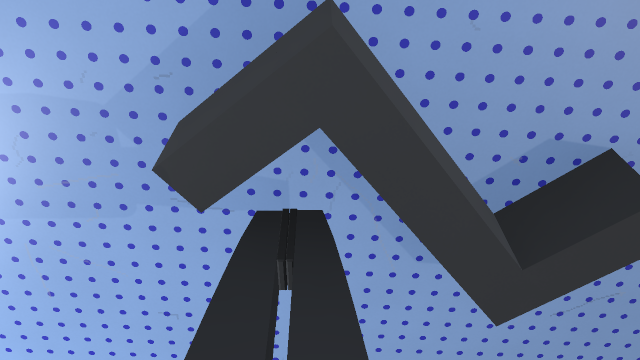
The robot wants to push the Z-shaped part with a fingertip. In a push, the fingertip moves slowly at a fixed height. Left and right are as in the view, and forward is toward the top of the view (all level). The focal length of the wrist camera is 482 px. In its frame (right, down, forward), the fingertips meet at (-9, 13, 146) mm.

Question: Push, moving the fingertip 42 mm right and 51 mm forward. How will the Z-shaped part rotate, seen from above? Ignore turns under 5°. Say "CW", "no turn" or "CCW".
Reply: CW

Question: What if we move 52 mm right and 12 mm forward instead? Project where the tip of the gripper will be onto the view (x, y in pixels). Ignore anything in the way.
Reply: (470, 189)

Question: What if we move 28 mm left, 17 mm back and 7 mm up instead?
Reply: (200, 281)

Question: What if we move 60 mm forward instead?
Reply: (282, 21)
